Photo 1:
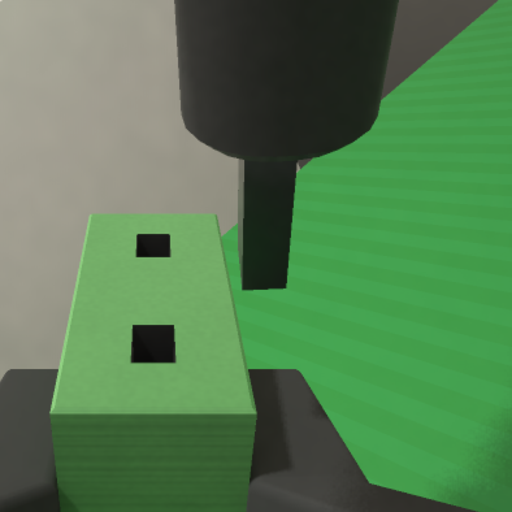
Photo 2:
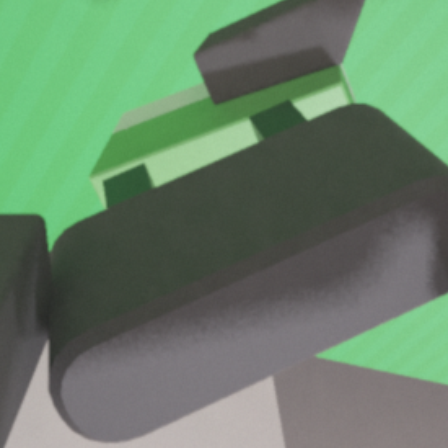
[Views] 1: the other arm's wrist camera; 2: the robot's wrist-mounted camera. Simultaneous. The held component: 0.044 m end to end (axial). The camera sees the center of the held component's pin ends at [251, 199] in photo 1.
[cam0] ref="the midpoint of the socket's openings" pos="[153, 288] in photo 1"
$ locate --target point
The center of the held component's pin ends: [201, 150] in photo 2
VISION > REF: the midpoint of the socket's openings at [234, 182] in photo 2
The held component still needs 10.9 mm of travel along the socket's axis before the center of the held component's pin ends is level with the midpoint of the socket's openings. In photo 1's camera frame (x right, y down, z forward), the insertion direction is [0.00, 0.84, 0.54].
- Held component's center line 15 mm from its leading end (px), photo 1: [255, 64]
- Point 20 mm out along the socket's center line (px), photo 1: [153, 113]
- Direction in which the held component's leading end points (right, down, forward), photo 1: [0.09, 0.68, 0.72]
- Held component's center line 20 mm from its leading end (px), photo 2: [229, 209]
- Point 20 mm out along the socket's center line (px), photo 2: [226, 243]
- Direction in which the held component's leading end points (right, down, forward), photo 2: [-0.23, -0.32, 0.92]
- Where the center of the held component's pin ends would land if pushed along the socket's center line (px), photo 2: [207, 124]
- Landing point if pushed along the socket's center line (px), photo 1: [244, 287]
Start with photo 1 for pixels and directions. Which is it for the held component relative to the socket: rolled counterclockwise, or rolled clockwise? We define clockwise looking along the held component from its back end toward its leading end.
Clockwise
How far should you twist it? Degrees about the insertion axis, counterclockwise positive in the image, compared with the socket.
+2
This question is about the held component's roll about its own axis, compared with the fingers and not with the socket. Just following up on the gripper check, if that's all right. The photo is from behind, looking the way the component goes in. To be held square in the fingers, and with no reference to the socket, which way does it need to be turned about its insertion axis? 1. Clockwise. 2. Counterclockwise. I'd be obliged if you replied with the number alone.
1
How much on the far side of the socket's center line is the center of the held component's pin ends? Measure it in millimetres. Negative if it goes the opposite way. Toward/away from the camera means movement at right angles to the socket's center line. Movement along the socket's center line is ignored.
1
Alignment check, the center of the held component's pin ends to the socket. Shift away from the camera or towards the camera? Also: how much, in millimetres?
1 mm towards
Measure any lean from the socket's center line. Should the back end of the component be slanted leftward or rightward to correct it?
It should be slanted rightward.
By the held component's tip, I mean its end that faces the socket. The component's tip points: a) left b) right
b
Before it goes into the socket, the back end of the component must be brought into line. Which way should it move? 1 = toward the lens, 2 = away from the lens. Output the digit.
2
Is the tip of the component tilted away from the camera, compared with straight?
Yes
